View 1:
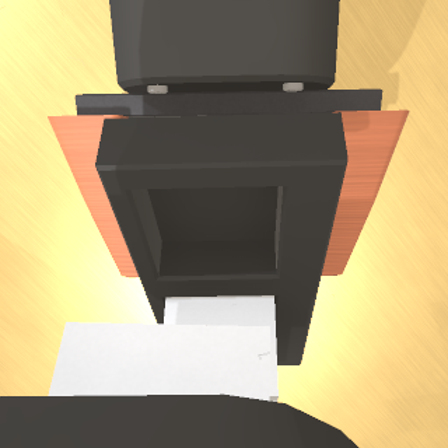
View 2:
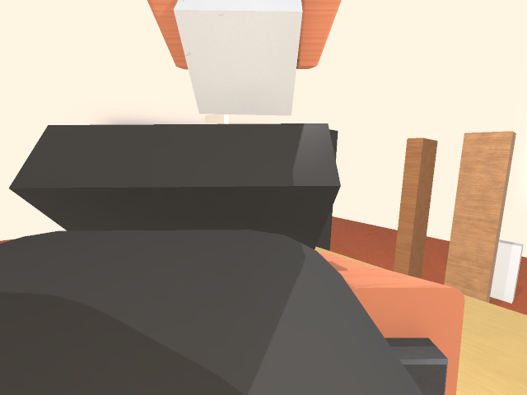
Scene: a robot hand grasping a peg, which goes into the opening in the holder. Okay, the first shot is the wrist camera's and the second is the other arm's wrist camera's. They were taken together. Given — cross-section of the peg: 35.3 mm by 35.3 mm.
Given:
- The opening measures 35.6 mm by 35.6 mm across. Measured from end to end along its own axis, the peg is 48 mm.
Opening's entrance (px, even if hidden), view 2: (223, 193)
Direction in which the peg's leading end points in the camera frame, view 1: [0.04, -0.89, 0.45]
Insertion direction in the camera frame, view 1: [0.00, -0.89, 0.45]

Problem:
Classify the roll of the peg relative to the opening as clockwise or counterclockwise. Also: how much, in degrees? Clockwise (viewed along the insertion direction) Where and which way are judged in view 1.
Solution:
0 degrees
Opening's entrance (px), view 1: (212, 240)
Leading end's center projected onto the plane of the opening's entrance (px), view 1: (191, 212)
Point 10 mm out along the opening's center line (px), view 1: (211, 271)

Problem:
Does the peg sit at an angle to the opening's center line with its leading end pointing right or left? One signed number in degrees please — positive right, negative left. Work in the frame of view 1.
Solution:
2

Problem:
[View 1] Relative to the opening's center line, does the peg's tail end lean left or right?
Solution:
Left
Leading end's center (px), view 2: (242, 71)

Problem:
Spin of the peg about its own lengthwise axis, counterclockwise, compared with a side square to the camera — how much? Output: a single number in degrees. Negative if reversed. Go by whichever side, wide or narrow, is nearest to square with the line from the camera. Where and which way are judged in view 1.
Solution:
10
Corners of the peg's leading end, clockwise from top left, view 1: (65, 322), (270, 326), (265, 396), (119, 392)
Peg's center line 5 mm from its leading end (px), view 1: (179, 388)

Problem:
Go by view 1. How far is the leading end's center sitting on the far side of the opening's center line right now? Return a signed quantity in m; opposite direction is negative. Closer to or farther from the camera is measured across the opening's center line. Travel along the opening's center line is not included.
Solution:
-0.010

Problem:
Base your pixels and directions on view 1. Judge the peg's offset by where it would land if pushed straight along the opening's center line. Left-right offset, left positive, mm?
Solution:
6 mm
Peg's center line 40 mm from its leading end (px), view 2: (249, 14)
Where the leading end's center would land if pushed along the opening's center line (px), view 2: (236, 168)
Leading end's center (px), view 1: (181, 365)
